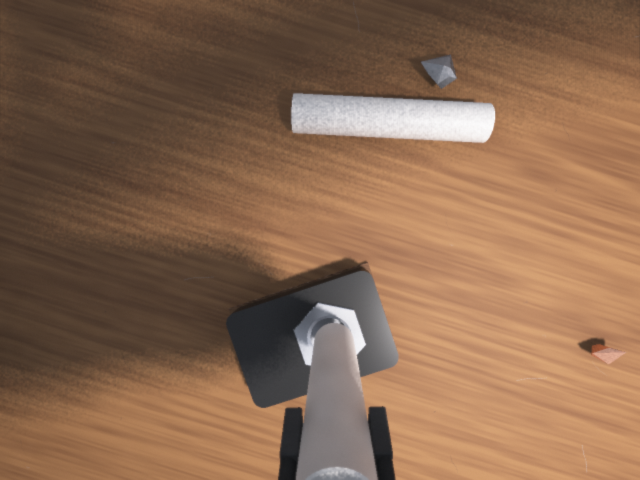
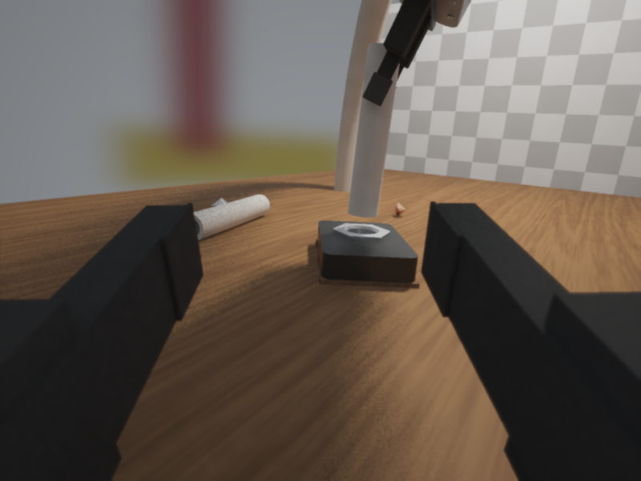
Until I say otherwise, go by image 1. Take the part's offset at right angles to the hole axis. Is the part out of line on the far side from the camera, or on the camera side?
On the camera side, 1.1 mm.

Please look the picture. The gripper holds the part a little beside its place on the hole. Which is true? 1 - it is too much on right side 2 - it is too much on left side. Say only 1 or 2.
1

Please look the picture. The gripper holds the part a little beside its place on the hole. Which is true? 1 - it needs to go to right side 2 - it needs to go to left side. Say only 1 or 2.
2

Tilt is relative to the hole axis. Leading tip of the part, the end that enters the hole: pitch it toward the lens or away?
Away
